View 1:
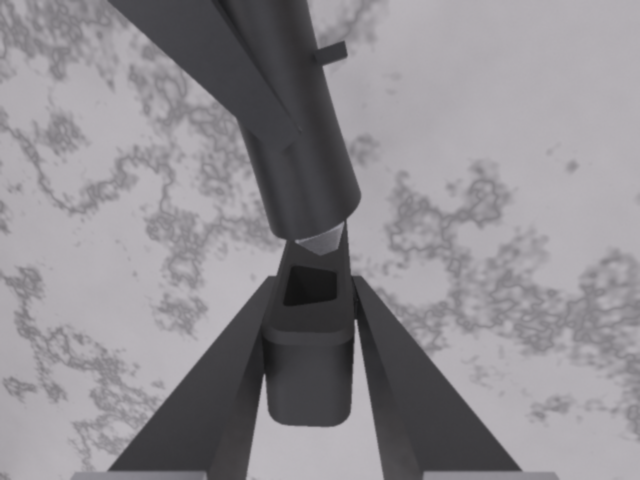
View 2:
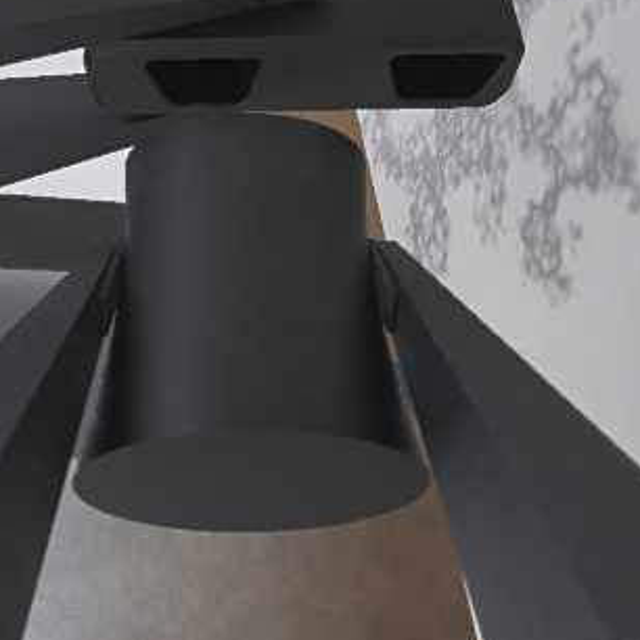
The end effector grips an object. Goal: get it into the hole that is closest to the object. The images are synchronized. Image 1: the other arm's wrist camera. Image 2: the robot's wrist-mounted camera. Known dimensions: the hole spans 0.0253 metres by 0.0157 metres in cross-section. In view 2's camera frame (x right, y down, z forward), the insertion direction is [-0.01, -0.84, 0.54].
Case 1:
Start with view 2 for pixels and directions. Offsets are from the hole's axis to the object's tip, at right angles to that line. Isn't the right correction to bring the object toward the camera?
Yes
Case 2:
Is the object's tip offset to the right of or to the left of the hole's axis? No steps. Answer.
Right
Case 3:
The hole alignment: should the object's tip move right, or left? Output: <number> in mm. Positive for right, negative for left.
-8.9
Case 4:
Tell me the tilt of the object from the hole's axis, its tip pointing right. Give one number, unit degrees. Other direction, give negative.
0
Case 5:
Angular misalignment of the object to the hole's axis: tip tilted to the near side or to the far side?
Far side
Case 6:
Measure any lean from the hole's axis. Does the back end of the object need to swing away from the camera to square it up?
Yes
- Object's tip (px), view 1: (328, 246)
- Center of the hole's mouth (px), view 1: (311, 282)
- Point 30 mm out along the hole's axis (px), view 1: (310, 189)
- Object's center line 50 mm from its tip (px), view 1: (278, 85)
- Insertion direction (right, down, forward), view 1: [0.01, 0.91, 0.42]
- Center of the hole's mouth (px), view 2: (205, 84)
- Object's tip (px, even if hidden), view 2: (244, 126)
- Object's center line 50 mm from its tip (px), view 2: (247, 297)
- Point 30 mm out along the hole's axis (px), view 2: (202, 197)
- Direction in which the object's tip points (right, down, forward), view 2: [-0.01, -0.66, 0.75]
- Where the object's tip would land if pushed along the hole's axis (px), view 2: (243, 97)
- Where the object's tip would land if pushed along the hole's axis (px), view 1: (328, 269)
